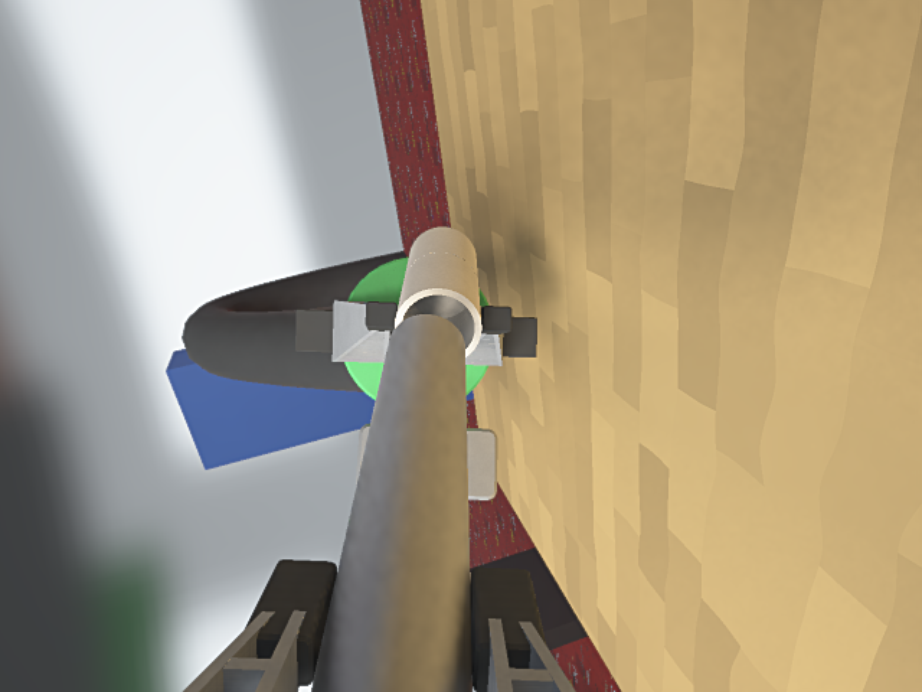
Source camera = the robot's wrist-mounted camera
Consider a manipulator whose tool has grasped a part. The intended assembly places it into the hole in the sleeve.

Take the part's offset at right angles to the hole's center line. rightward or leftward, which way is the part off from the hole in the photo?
leftward
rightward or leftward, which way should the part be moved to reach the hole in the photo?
rightward
